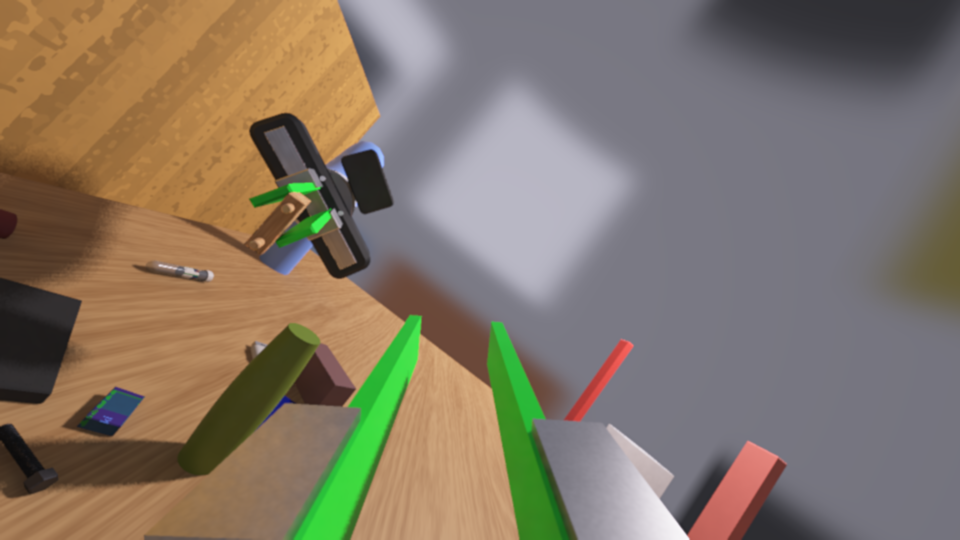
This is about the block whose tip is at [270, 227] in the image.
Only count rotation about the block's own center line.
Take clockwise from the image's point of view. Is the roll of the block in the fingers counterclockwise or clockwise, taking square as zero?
Counterclockwise
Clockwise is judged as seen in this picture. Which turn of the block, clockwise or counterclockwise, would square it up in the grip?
Clockwise
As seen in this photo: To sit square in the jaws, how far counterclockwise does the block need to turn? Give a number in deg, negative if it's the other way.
-26
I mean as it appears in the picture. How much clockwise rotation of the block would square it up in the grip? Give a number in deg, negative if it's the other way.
26
